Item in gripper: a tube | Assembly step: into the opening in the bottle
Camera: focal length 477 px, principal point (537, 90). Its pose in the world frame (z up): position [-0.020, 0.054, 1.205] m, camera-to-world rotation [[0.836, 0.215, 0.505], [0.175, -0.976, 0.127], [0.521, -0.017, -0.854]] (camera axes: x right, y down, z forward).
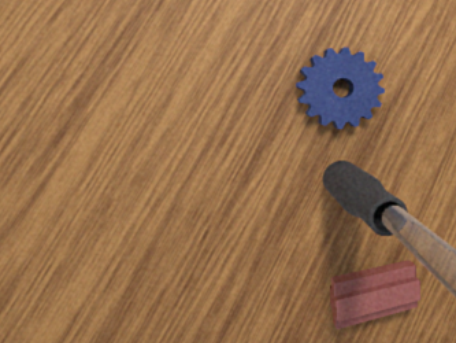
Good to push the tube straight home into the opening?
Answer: Not yet. Move the tube 2.2 mm toward the bottom of the picture. Then slide it straight in.
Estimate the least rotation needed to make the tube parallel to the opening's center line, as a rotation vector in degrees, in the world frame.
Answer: [0, 1, 0]
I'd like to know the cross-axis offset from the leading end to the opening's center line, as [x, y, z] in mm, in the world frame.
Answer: [1.2, -2.0, 0.0]
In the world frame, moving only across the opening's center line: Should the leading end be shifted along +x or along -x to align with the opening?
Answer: +x
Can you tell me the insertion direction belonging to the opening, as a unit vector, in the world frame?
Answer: [0.00, 0.00, -1.00]
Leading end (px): (393, 217)
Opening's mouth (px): (388, 216)
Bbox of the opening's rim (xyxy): [373, 201, 404, 232]
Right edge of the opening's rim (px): (404, 214)
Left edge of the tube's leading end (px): (381, 218)
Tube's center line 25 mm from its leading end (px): (408, 230)
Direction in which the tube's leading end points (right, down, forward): [-0.50, 0.02, 0.87]
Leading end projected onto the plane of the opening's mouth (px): (387, 212)
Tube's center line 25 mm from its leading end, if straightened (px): (410, 230)
